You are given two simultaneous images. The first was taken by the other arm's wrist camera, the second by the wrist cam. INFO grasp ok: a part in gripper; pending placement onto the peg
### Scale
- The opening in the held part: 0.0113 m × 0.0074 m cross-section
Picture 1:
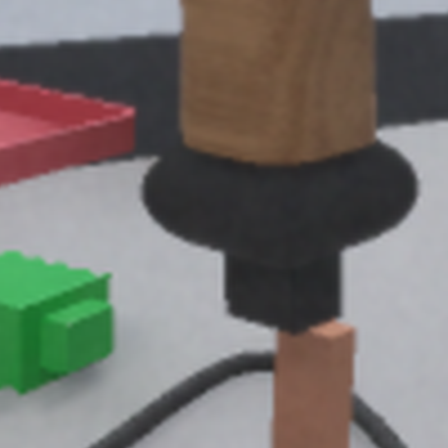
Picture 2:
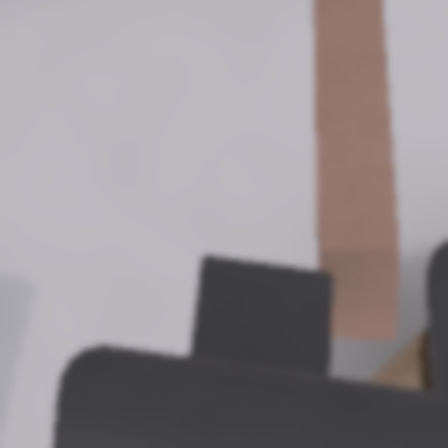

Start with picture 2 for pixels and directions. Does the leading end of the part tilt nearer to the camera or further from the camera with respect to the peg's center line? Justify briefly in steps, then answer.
Leading end at (258, 326)
10 mm back along its center line: (250, 438)
If it were straight, that would be at (257, 443)
The difference has a component of 4.4 px nearer to the camera
At about 8.82 px/mm, that's 4.4 / 8.82 = 0.5 mm
Its back end leans asin(0.5 / 10) = 3° that way, so its leading end points further from the camera
Answer: Further

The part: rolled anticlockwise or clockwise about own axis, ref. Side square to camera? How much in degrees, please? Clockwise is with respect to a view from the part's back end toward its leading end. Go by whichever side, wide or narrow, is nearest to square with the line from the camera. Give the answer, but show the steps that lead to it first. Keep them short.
Across its leading end, its midline runs from (192, 317) to (324, 336)
Square to the camera, that would run from (192, 319) to (325, 333)
So it's rolled about 3° clockwise
Answer: Clockwise, 3°

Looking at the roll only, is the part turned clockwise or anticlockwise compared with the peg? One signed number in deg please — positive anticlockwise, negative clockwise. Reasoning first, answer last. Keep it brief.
Across its leading end, its midline runs from (192, 317) to (324, 336)
Matched to the peg, that would run from (192, 321) to (325, 331)
So it's rolled about 5° clockwise
Answer: -5
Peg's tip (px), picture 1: (316, 324)
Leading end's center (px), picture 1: (284, 316)
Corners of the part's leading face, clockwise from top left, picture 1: (223, 315), (273, 296), (344, 317), (295, 336)
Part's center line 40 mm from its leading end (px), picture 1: (277, 52)
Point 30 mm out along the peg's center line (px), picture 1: (328, 134)
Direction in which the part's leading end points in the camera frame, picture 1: [-0.01, 0.94, 0.34]
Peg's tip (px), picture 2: (358, 295)
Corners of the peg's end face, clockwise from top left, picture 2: (320, 249), (400, 251), (395, 340), (318, 337)
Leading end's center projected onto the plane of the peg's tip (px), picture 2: (259, 291)
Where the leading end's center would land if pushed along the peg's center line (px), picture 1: (282, 336)

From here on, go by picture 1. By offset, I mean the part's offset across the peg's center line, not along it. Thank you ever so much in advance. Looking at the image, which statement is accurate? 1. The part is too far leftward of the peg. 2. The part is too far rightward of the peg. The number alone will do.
1

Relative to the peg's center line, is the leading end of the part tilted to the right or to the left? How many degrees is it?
Right, 4°

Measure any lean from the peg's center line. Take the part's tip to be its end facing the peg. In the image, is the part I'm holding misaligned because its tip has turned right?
Yes
